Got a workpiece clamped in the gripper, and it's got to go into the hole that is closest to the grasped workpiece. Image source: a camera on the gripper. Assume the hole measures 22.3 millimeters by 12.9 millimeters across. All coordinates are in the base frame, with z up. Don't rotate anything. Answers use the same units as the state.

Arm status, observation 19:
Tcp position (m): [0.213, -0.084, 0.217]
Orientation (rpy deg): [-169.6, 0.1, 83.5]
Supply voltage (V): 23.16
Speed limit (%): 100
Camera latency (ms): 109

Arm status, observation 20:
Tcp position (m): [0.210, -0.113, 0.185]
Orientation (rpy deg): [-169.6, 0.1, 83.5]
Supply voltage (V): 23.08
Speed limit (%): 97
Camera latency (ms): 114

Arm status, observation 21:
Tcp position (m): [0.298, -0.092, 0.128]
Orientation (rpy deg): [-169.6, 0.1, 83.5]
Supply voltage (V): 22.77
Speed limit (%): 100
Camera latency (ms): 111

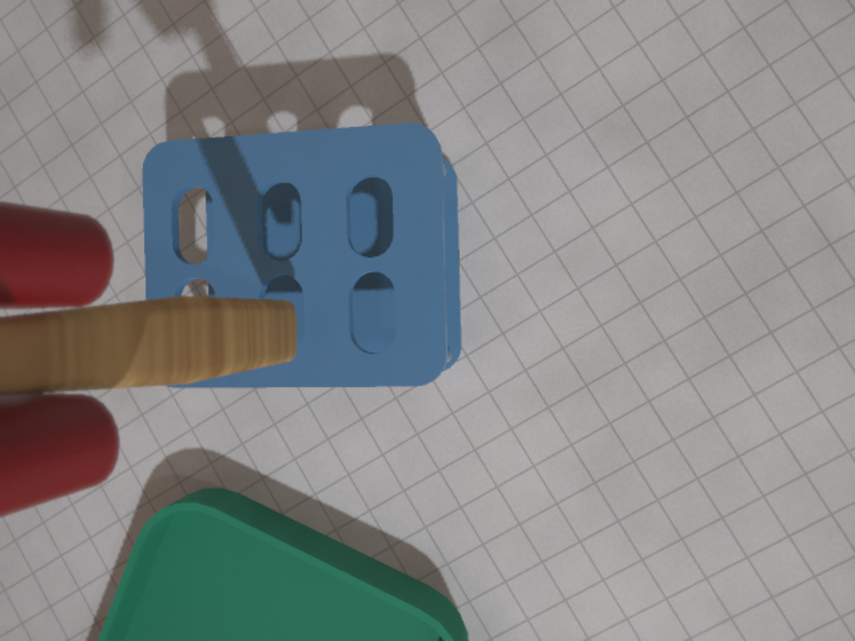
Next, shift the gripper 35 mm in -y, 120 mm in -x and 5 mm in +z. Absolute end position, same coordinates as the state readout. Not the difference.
[0.178, -0.127, 0.133]

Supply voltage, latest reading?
22.77 V
